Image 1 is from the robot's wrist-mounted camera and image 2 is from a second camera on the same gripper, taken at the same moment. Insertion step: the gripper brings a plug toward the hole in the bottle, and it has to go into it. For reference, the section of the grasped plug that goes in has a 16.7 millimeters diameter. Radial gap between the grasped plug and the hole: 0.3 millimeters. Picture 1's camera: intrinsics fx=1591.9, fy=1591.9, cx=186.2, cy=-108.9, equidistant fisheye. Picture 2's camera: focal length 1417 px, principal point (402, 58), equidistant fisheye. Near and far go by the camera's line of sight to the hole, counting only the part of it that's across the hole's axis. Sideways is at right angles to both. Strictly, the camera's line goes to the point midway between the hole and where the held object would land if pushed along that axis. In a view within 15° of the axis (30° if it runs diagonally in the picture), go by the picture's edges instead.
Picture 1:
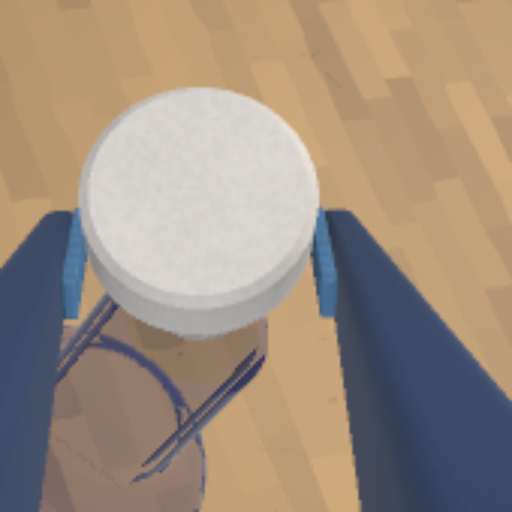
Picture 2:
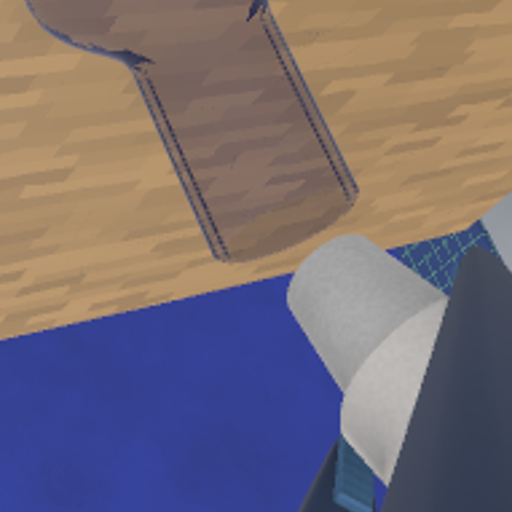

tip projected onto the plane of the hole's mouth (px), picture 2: (301, 214)
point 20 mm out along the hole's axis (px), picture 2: (355, 368)
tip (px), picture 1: (199, 285)
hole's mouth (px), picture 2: (287, 226)
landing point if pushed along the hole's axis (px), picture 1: (169, 320)
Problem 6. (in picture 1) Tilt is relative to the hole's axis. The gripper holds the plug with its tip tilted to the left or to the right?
The tip is tilted to the right.
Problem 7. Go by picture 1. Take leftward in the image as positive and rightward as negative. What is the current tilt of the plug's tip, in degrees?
-11.9°
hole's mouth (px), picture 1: (192, 319)
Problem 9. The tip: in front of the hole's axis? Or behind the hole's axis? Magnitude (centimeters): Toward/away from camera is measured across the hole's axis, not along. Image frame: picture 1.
0.2 cm in front
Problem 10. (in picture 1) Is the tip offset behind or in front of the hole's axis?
in front
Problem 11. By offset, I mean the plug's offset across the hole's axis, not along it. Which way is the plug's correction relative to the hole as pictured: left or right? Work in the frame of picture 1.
Right
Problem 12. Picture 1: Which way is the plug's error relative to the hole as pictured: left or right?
Left
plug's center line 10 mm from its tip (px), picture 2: (379, 327)
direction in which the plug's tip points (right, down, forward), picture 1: [0.01, 0.55, 0.84]
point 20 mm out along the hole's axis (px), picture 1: (263, 236)
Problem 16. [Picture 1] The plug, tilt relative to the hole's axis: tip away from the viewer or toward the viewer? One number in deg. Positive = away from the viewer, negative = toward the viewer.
+22.7
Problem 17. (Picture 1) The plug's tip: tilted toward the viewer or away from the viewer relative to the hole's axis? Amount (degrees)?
22.7° away
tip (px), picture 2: (331, 276)
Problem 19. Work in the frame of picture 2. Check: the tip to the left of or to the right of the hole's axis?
right
